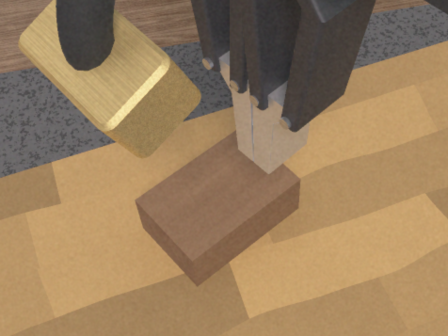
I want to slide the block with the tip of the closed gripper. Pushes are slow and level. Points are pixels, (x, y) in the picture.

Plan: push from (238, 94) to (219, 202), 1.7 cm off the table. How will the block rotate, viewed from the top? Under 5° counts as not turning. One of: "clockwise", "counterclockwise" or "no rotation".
clockwise
